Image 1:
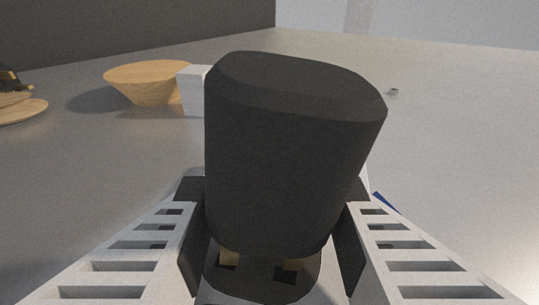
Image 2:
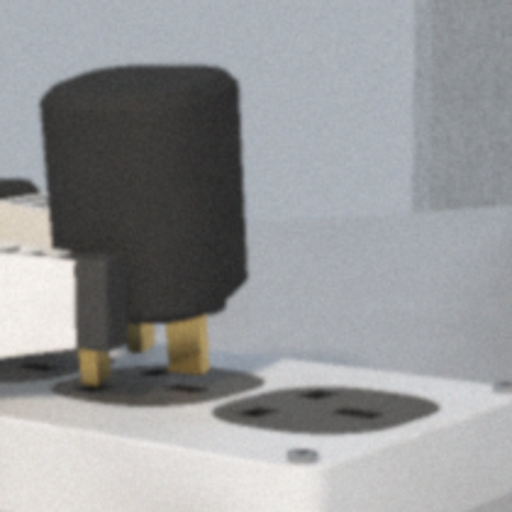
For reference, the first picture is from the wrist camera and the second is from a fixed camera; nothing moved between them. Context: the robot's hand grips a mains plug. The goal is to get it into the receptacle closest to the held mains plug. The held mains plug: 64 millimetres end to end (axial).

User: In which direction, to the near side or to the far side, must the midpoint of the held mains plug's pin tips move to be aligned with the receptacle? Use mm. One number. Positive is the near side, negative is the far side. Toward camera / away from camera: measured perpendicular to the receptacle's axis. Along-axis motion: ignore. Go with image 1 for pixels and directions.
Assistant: -0.2

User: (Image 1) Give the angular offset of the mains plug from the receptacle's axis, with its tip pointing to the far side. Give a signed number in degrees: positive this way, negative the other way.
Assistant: -1

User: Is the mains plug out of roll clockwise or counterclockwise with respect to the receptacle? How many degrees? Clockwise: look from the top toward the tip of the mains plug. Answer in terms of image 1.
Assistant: counterclockwise, 13 deg

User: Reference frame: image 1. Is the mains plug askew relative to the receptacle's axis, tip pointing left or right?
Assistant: left
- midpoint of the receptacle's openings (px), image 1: (261, 244)
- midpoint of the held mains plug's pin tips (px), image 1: (261, 239)
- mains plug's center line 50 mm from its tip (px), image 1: (286, 124)
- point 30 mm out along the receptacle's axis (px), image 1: (259, 189)
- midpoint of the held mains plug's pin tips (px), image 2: (158, 369)
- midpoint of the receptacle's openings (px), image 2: (159, 384)
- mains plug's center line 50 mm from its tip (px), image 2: (143, 145)
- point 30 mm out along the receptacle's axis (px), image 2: (157, 249)
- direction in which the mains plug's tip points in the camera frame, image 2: [0.06, 0.94, 0.33]
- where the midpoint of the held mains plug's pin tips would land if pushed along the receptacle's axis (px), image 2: (158, 384)
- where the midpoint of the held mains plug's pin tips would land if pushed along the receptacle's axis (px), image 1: (261, 245)
